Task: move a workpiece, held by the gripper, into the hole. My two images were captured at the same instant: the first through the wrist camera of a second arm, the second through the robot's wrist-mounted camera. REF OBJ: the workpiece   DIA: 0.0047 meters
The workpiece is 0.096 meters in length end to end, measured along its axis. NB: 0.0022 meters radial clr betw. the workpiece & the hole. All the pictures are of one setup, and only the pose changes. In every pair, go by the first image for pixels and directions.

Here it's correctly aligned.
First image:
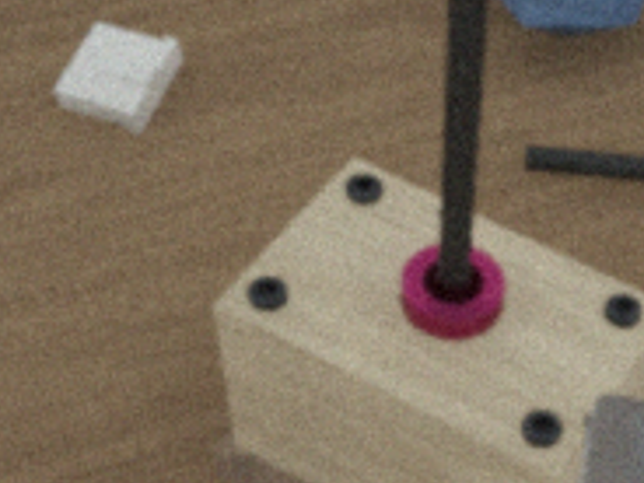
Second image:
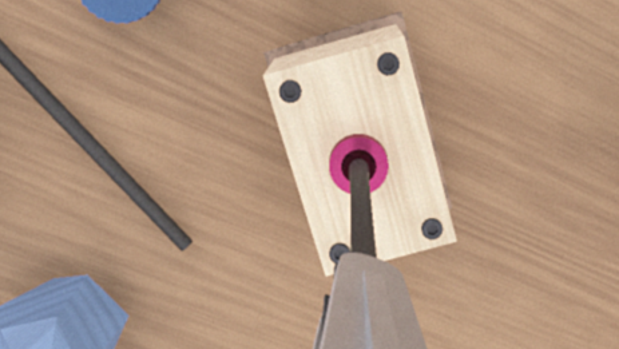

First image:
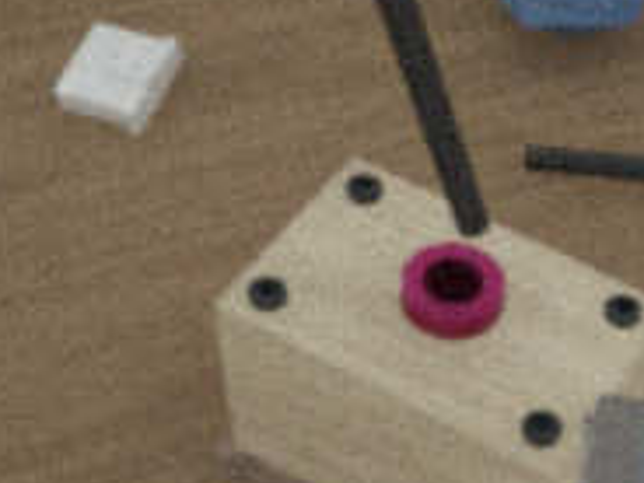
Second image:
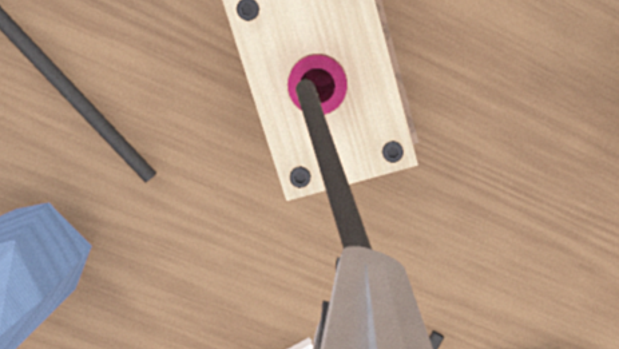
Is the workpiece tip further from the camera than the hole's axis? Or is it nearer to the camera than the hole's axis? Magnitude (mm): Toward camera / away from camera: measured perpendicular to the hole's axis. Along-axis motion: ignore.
Further, 1.3 mm
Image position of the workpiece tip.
(473, 226)
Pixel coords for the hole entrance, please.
(453, 280)

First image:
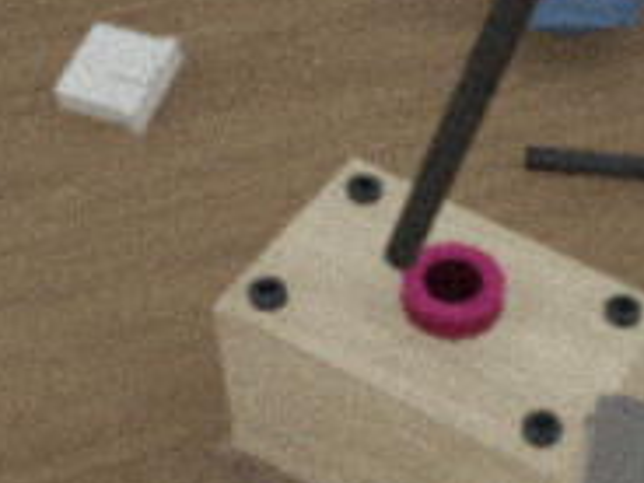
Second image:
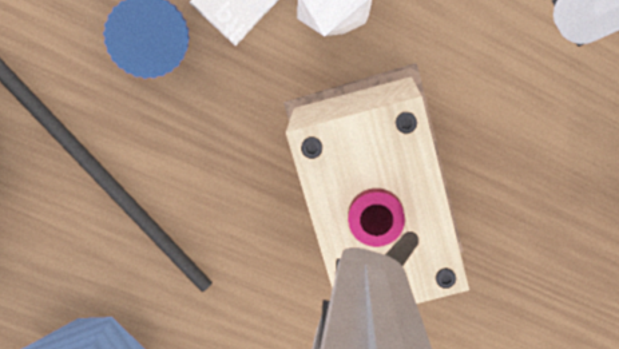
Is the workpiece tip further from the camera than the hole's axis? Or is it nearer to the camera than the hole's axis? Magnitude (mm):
Nearer, 4.1 mm
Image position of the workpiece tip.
(399, 257)
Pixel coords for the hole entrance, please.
(453, 280)

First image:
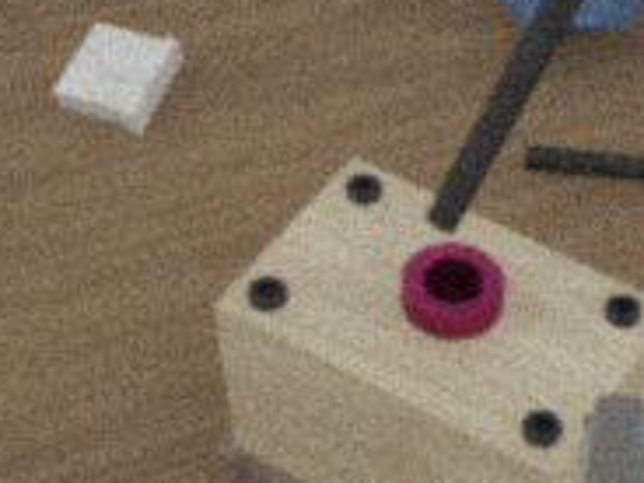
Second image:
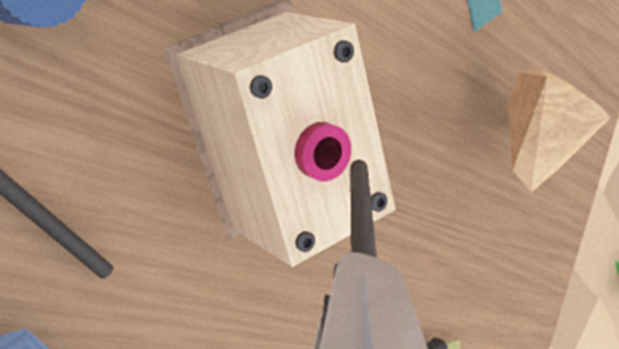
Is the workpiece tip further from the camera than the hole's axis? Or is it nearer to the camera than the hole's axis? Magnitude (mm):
Nearer, 0.2 mm
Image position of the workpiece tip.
(439, 224)
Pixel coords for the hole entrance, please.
(453, 280)
